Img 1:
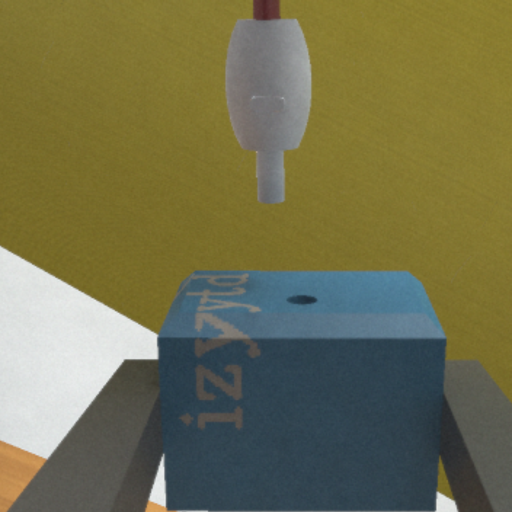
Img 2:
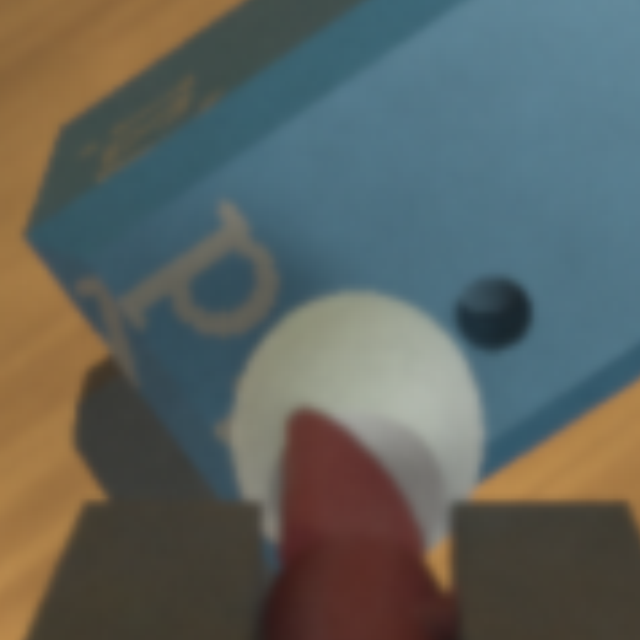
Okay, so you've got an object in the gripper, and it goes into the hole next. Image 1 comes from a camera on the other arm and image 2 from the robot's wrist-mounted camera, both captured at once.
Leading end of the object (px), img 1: (271, 200)
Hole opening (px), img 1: (302, 299)
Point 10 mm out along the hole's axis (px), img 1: (302, 224)
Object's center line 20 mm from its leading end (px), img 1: (267, 40)
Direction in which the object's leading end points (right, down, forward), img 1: [0.01, 0.93, 0.36]
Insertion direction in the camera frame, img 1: [0.00, 0.94, 0.35]
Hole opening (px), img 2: (493, 313)
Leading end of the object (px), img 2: (358, 328)
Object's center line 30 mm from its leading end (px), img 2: (356, 561)
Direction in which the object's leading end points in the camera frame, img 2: [-0.02, -0.35, 0.93]
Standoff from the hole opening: 1.17 cm
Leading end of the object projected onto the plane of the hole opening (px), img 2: (357, 262)
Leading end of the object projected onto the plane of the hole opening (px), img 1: (271, 286)
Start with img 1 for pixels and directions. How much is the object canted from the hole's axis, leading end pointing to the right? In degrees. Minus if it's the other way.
1
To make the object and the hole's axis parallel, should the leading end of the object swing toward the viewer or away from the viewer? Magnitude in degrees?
Toward, 1 degree
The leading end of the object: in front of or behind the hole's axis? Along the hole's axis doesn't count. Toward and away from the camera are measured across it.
Behind
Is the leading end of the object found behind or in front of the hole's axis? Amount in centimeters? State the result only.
Behind, 0.62 cm
